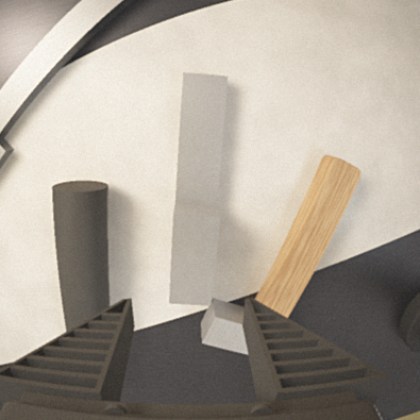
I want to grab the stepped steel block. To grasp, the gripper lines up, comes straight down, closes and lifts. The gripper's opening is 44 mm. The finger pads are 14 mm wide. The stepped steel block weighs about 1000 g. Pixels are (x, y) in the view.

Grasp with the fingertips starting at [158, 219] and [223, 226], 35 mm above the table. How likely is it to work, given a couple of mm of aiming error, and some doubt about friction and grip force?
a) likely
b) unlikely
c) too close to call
a
